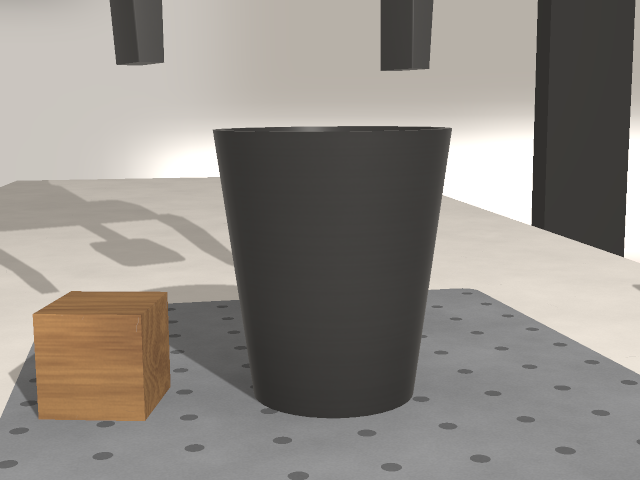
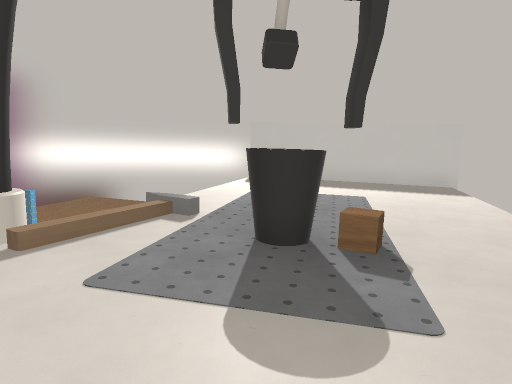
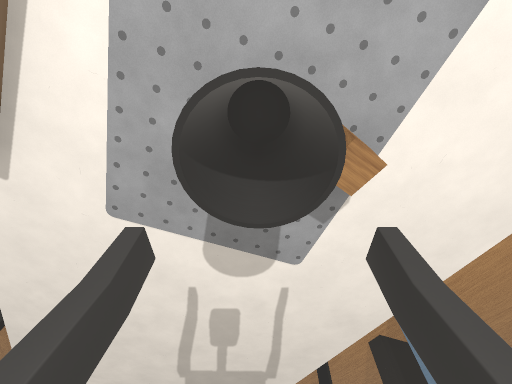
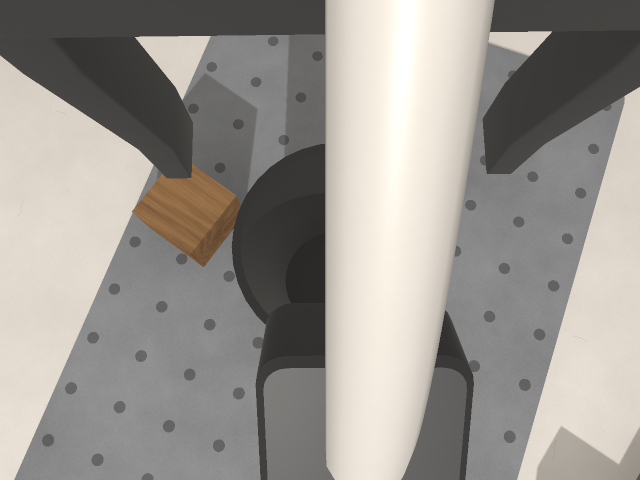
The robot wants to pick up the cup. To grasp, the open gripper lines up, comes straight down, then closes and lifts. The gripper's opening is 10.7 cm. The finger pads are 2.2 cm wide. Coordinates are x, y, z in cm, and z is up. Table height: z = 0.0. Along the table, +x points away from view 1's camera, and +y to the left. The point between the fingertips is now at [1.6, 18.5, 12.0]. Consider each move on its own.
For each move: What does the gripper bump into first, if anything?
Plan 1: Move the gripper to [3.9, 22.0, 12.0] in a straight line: Nothing
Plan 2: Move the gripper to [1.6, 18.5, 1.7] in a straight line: The cube
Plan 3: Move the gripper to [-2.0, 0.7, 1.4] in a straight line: The cup
